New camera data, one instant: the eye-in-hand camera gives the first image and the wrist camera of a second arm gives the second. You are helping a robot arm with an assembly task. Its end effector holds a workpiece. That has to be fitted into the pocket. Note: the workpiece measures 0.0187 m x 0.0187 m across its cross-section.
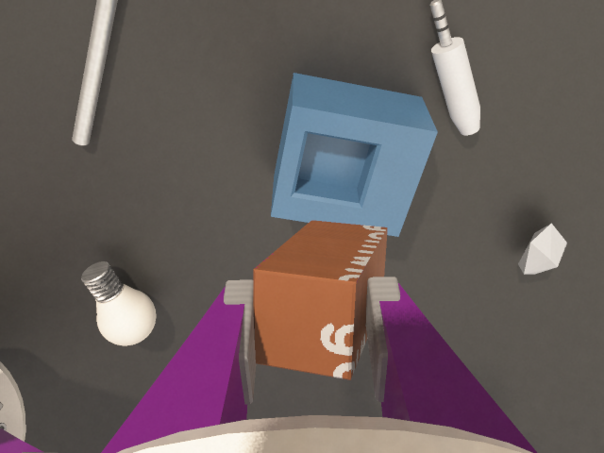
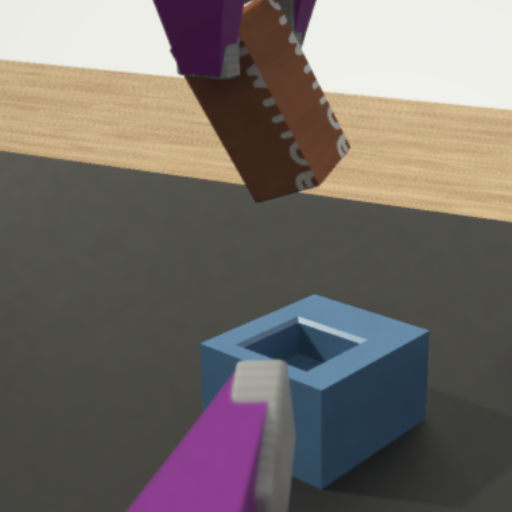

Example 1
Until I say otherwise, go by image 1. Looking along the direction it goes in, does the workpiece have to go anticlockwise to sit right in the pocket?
No
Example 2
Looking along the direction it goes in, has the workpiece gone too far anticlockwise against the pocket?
Yes
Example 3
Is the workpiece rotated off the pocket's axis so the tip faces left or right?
Right
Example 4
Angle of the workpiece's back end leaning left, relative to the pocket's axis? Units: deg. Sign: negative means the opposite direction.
+14
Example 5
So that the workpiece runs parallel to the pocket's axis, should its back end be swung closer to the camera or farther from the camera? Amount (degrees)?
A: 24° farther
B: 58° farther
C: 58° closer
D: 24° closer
A
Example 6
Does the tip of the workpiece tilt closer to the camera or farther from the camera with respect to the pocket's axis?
Farther
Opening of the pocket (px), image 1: [334, 171]
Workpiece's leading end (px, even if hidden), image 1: [347, 259]
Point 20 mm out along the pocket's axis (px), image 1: [338, 207]
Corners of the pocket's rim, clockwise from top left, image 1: [307, 134], [377, 147], [359, 205], [294, 194]
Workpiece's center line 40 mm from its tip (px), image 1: [301, 324]
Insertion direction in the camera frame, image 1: [0.00, -0.59, 0.81]
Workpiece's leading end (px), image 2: [304, 176]
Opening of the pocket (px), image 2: [302, 342]
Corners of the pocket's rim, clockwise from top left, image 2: [241, 344], [298, 318], [361, 340], [306, 368]
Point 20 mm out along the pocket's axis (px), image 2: [301, 267]
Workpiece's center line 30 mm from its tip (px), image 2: [243, 62]
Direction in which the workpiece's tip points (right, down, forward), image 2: [0.42, 0.81, 0.41]
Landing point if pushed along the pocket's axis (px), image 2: [304, 340]
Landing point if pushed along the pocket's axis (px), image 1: [338, 171]
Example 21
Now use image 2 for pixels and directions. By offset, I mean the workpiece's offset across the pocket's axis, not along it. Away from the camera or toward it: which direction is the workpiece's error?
Away from the camera.
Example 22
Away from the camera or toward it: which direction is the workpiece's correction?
Toward the camera.
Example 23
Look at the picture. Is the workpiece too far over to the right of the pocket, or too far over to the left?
right
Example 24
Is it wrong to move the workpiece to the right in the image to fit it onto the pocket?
Yes
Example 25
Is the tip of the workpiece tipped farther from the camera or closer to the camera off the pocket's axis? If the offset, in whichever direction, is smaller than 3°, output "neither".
Farther
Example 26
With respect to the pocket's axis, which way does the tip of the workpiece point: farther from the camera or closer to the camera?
Farther
